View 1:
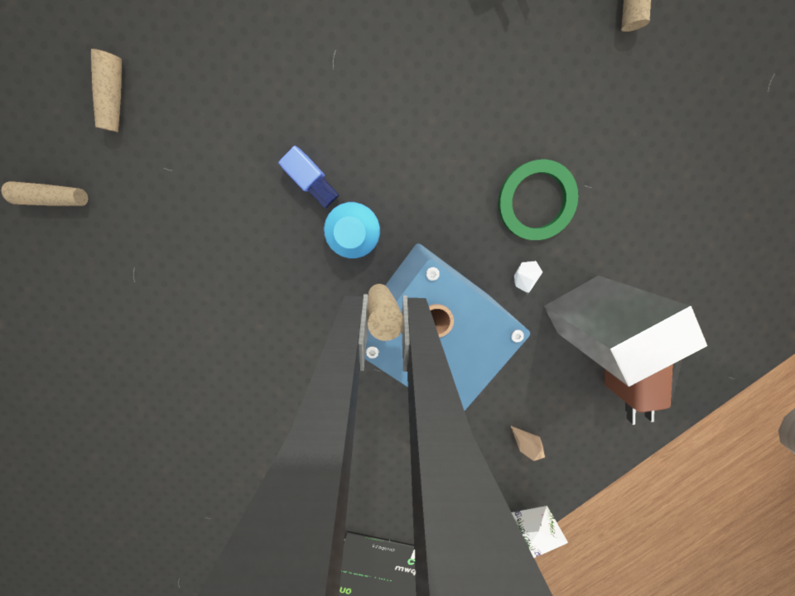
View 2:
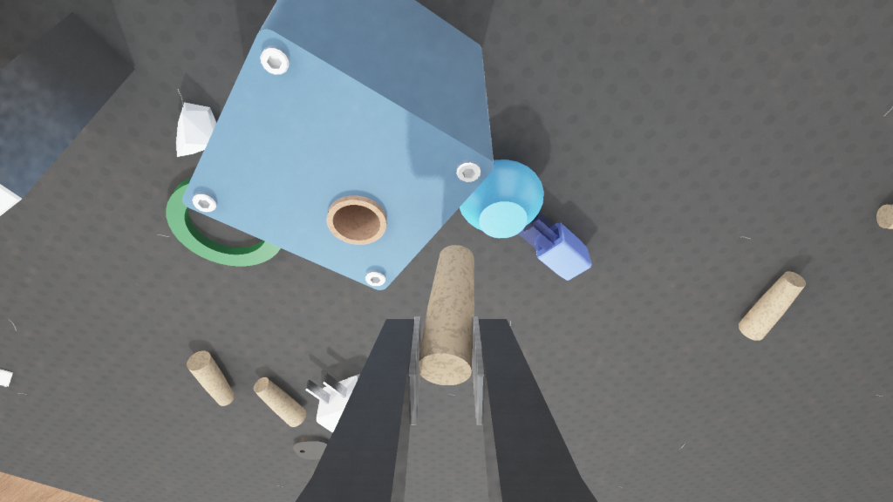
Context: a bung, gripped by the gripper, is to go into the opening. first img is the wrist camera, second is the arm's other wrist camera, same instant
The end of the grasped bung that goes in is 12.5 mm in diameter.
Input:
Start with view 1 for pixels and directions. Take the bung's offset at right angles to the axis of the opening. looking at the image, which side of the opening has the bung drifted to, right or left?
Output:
left
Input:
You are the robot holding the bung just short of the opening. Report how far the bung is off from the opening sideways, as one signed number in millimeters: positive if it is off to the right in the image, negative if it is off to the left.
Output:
-24.3 mm
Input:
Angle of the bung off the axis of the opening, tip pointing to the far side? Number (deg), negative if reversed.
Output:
-2
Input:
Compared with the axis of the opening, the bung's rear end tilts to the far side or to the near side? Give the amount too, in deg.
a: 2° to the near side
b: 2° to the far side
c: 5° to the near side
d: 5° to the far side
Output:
b
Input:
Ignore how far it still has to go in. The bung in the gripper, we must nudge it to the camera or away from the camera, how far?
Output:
Away from the camera, 19.0 mm.
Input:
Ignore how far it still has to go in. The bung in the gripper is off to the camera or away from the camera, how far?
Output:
To the camera, 19.0 mm.
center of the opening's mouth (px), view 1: (436, 321)
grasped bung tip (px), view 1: (379, 294)
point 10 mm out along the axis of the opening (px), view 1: (439, 328)
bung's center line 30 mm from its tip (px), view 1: (384, 315)
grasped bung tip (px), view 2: (456, 257)
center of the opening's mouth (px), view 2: (356, 223)
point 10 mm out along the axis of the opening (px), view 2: (352, 247)
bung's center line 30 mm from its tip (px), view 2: (447, 339)
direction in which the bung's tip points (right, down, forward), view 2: [0.09, -0.68, 0.73]
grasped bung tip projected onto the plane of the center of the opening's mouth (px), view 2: (456, 256)
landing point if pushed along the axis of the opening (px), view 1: (379, 294)
